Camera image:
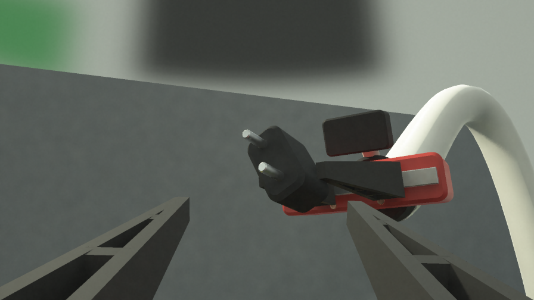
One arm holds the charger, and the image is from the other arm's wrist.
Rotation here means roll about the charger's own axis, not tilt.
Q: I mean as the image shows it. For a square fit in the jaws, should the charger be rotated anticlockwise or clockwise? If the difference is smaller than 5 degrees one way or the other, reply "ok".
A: clockwise
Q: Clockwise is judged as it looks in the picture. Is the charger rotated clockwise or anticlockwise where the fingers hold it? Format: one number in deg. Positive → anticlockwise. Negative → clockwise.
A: 28
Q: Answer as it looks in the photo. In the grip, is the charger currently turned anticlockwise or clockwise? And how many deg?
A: anticlockwise, 28 degrees
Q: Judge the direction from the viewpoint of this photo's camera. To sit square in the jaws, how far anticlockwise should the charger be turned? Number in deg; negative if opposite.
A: -28
